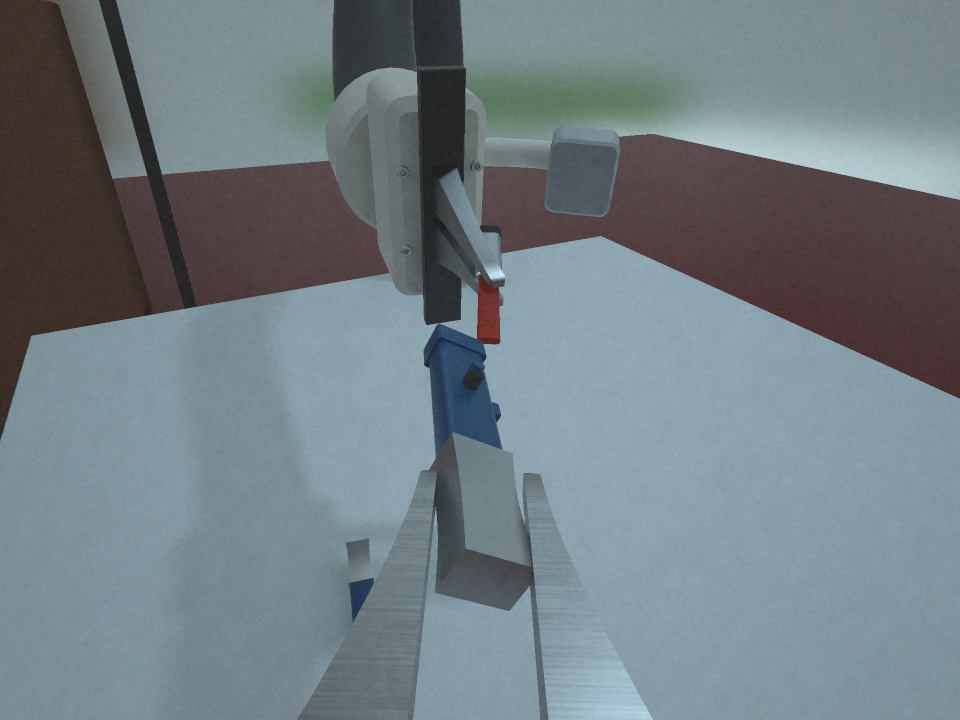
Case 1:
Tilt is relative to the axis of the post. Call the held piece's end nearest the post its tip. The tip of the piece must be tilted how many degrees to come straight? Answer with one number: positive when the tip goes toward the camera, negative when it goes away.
+7.1°

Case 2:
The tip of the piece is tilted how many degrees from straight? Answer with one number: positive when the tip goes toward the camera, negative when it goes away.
-7.1°

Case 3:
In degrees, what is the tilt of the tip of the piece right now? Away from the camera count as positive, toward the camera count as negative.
+7.1°

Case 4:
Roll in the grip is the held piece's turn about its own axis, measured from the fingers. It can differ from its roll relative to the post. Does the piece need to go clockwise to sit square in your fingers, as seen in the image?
No

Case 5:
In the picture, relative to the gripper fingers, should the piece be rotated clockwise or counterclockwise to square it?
It should be rotated counterclockwise.

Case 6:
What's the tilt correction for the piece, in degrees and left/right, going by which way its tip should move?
6.9° right

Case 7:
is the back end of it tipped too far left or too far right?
right

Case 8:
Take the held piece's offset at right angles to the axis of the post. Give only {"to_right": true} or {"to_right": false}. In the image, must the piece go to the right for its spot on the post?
{"to_right": true}

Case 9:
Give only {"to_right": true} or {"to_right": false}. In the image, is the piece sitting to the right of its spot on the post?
{"to_right": false}

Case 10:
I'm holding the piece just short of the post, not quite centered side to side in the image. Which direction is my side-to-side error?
Leftward.

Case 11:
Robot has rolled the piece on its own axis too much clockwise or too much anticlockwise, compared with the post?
clockwise

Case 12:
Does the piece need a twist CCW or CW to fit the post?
It needs a 26.8° twist CCW.
